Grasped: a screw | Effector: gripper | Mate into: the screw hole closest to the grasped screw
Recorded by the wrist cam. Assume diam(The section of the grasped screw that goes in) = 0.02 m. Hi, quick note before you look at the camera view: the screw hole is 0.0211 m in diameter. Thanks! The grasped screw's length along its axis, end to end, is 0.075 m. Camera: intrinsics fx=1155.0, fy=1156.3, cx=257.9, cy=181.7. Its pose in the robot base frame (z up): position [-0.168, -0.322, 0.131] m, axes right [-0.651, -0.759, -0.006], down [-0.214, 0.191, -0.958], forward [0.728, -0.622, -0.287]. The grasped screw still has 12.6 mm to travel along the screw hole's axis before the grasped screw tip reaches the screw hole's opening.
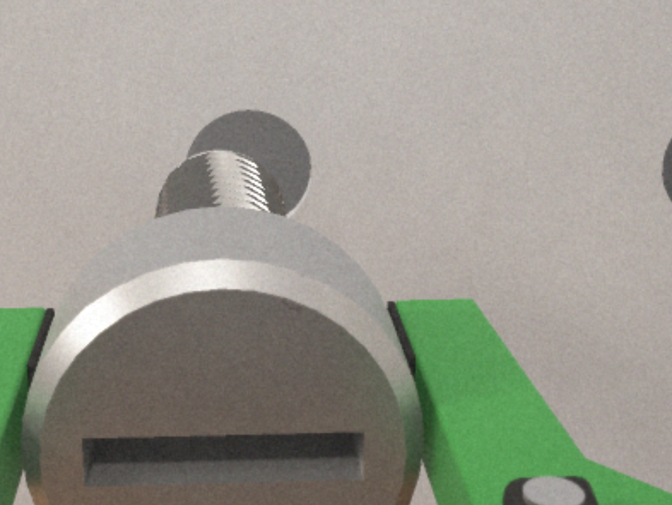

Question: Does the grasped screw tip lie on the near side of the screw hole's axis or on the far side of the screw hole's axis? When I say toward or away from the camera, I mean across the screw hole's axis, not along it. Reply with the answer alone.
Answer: Far side
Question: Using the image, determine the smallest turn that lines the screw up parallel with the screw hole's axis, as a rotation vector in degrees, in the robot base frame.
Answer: [0, 0, 0]
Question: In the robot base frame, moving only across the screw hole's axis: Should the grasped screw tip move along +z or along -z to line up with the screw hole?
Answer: +z
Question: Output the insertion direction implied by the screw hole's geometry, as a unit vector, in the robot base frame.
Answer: [0.78, -0.62, 0.00]
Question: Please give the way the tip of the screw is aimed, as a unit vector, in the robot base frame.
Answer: [0.78, -0.62, 0.00]
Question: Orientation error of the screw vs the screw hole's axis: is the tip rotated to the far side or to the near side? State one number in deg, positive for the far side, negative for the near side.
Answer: 0
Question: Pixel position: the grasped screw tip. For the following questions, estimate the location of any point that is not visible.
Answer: x=219, y=208
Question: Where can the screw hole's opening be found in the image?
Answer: x=248, y=172
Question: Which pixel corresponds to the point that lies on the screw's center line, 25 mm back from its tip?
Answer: x=220, y=265
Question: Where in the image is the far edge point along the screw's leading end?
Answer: x=223, y=263
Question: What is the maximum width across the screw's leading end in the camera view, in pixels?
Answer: 116
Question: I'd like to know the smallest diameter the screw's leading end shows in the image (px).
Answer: 110
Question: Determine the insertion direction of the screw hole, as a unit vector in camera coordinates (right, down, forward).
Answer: [-0.04, -0.29, 0.96]
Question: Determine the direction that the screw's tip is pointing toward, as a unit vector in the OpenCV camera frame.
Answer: [-0.04, -0.29, 0.96]
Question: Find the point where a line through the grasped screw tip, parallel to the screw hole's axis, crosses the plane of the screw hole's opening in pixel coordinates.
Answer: x=219, y=185
